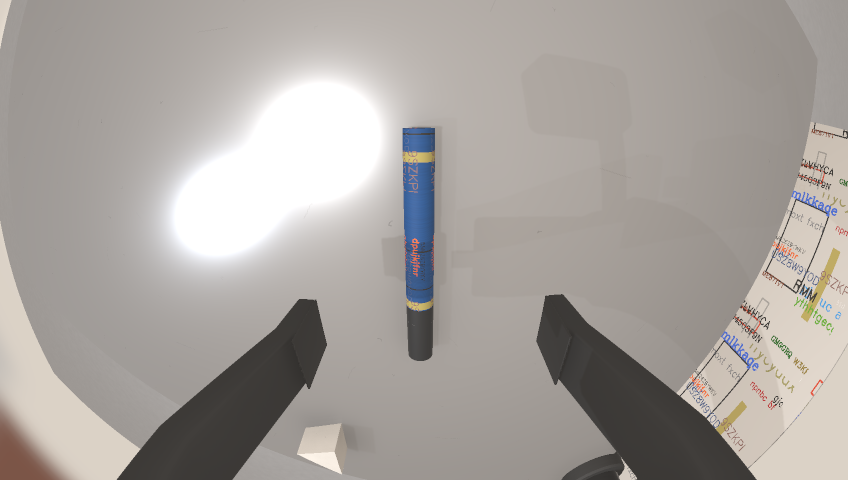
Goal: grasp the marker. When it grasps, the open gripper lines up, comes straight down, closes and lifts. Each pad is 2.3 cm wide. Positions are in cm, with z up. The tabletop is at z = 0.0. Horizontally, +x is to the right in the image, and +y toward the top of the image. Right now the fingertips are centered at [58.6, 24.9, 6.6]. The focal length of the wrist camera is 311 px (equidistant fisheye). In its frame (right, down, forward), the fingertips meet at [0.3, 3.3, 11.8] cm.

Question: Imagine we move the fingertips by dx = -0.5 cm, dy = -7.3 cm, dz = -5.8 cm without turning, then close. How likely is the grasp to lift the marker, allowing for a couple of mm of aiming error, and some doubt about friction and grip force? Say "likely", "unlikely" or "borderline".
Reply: likely
